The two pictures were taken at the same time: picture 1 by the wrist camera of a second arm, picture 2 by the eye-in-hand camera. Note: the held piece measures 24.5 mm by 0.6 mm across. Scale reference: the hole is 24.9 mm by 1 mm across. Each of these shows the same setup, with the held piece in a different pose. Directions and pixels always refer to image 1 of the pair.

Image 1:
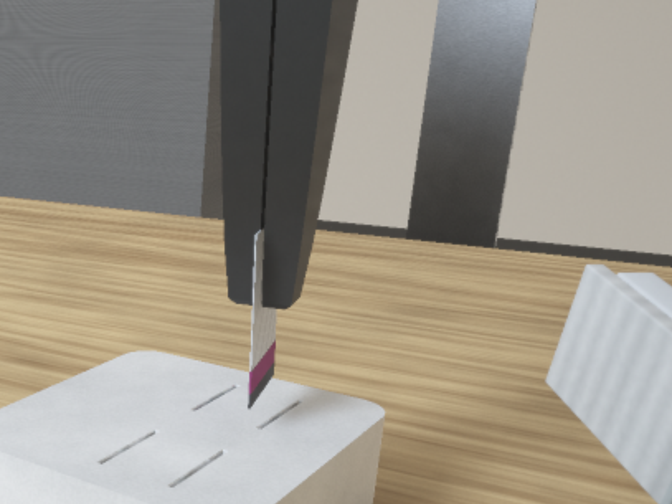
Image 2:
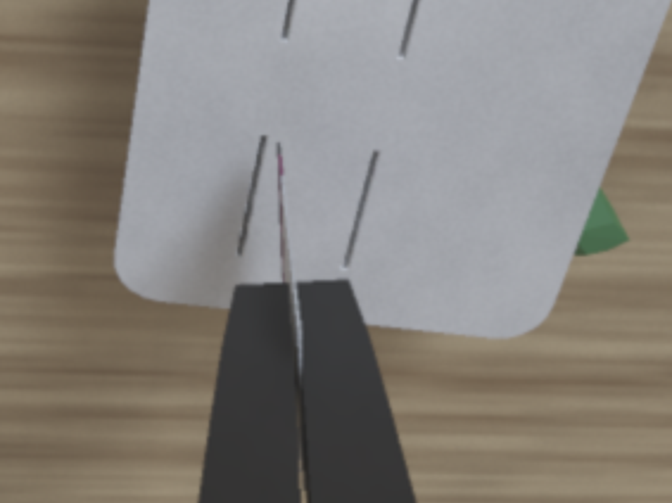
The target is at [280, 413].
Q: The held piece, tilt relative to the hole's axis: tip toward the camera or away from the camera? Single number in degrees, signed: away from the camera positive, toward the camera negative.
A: +3

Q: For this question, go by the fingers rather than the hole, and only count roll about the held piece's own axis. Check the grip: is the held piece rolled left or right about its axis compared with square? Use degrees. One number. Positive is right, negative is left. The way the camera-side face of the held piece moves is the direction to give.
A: 0

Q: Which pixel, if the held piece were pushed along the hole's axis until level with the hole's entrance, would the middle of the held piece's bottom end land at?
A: [259, 413]

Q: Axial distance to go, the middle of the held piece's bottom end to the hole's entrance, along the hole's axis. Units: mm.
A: 6 mm

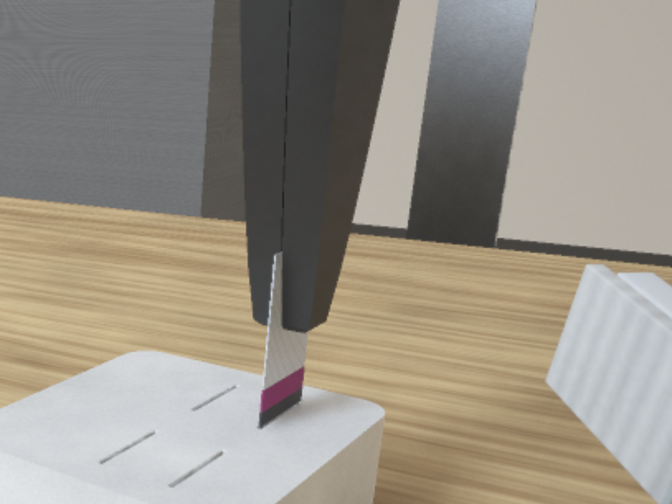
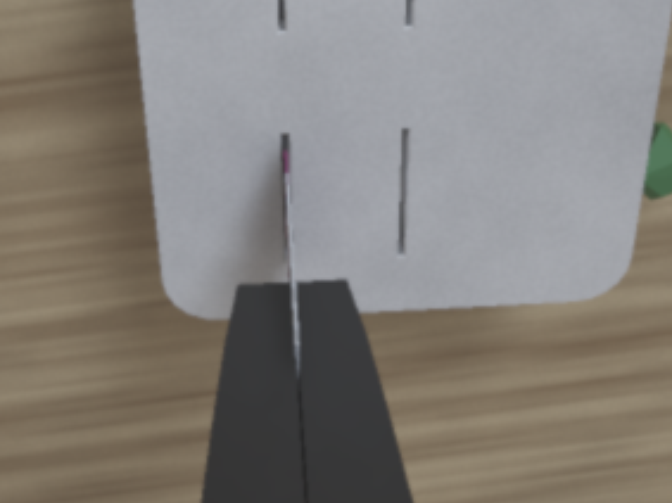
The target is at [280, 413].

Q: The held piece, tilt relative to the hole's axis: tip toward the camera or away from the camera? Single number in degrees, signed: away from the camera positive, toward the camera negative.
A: 0

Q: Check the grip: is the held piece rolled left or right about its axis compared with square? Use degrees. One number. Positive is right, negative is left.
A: 0

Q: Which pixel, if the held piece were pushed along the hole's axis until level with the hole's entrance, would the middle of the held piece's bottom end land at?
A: [280, 413]

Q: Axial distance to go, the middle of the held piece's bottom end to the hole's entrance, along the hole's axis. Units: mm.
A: 0 mm

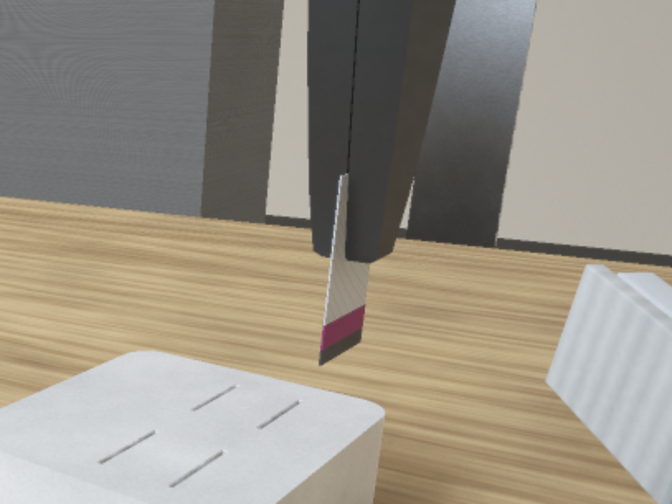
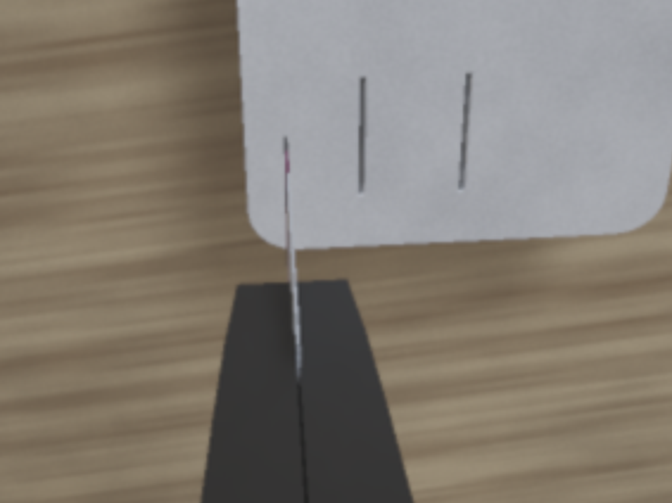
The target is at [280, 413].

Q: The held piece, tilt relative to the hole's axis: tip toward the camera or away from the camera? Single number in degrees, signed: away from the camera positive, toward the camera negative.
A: 0

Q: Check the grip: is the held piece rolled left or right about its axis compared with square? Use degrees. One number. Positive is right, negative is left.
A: -1

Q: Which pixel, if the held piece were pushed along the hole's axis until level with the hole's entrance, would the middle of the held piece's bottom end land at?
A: [331, 429]

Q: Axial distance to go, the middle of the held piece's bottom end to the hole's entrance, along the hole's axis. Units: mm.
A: 20 mm

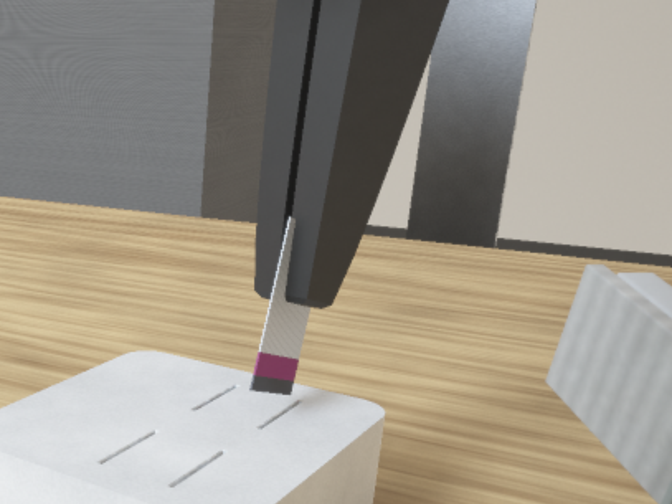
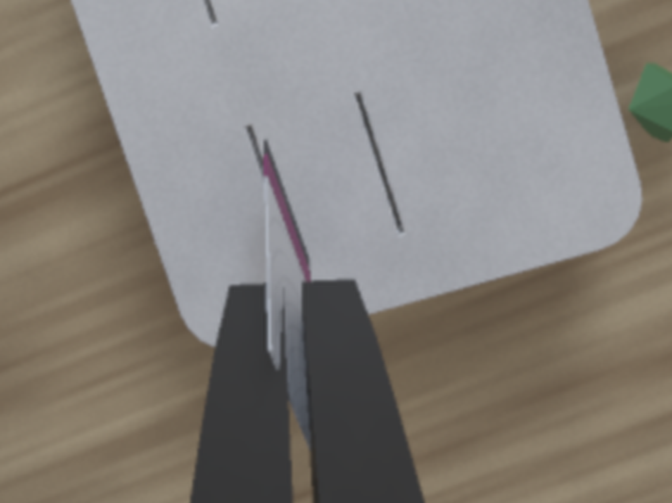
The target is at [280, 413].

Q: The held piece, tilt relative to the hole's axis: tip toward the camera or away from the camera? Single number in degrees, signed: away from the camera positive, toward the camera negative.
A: -17

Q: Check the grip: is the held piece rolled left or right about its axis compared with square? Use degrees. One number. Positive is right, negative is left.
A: +15

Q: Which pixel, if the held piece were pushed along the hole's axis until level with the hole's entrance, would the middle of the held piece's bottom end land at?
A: [269, 410]

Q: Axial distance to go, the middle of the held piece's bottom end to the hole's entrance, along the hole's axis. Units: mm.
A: 5 mm
